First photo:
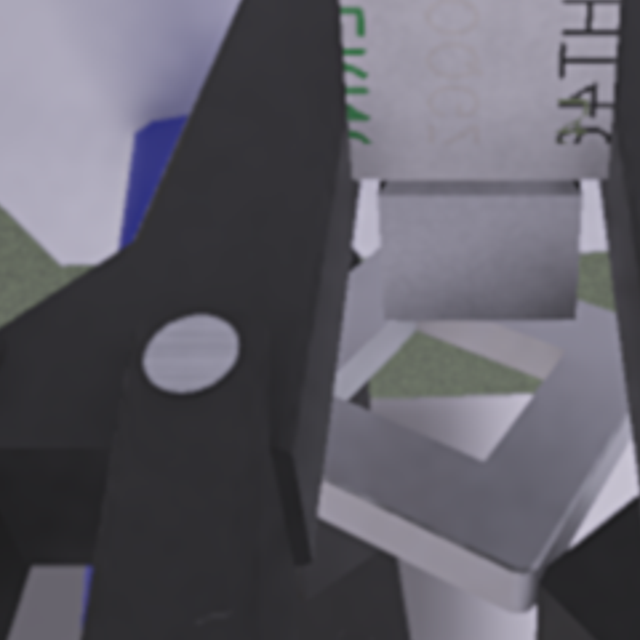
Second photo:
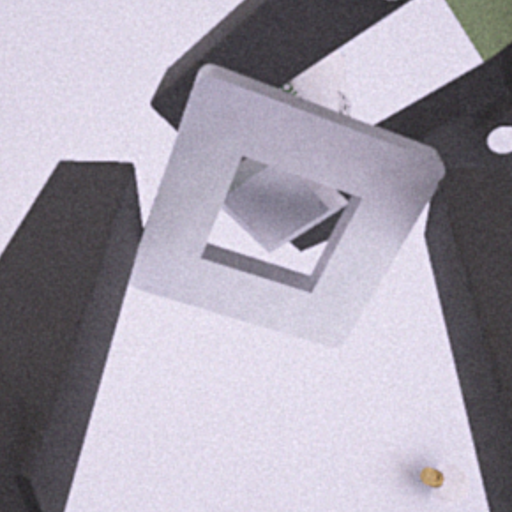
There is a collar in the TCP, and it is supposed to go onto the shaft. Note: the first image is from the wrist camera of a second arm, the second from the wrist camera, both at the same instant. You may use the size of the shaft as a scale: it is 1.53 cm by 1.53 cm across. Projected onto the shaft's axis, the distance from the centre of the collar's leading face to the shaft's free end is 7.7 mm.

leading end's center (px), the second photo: (278, 212)
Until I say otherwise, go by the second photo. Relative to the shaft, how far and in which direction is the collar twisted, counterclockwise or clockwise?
It's twisted 28.5° counterclockwise.
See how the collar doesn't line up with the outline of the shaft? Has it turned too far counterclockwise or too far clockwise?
counterclockwise
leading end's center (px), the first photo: (447, 369)
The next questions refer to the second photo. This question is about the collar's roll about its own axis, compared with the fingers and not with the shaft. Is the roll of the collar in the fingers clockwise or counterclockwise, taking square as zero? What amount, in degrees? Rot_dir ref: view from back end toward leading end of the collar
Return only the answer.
clockwise, 21.2°
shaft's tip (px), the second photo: (275, 204)
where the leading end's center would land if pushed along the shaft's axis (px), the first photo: (446, 301)
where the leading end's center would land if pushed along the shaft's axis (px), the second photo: (279, 180)
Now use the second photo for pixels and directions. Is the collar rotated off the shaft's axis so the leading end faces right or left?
left
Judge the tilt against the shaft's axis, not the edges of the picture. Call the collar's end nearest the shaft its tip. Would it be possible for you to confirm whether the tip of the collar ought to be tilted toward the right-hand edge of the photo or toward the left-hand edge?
It ought to be tilted toward the right-hand edge.
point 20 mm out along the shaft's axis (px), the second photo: (272, 299)
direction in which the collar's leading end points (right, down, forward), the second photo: [-0.02, -0.55, 0.83]
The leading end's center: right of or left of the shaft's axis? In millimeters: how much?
right, 0.5 mm
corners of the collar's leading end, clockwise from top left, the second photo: (203, 59), (442, 150), (337, 331), (130, 268)
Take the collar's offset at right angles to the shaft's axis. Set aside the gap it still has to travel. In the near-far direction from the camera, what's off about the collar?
It's too near the camera.
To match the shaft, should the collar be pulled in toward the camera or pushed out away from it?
Pushed out
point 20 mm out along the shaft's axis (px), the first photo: (479, 440)
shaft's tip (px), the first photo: (479, 276)
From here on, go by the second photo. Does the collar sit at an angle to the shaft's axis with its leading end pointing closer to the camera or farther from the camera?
farther
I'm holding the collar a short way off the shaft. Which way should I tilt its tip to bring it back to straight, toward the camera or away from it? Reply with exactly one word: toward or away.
toward
